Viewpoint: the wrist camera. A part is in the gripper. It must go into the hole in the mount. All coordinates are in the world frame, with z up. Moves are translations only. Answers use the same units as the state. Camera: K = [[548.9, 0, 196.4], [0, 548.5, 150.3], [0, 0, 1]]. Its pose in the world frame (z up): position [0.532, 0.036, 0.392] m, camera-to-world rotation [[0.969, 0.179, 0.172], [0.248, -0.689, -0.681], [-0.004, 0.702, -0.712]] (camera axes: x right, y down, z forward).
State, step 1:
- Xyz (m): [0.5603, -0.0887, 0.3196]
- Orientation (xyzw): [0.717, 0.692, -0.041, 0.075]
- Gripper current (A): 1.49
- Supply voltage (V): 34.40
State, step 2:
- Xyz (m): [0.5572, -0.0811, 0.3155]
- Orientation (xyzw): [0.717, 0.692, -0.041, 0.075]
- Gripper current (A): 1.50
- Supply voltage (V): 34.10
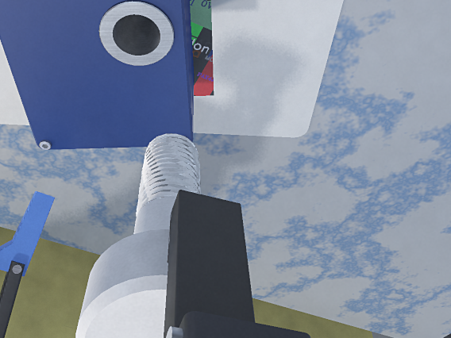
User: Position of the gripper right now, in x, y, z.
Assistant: [0.5572, -0.0811, 0.3155]

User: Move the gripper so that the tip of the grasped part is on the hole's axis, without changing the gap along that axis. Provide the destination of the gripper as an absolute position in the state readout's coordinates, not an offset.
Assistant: [0.5382, -0.0777, 0.3155]
